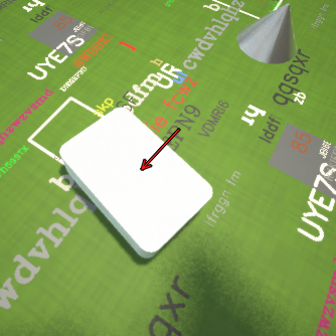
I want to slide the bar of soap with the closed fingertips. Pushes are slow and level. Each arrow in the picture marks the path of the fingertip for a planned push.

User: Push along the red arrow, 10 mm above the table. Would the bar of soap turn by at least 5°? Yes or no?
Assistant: No
